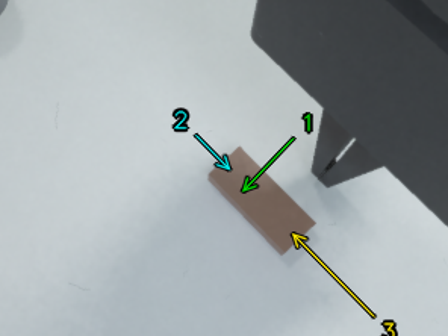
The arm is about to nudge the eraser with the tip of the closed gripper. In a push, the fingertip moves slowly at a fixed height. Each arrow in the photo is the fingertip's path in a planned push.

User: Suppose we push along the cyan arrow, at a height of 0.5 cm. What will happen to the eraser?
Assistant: It slides along with almost no turn.
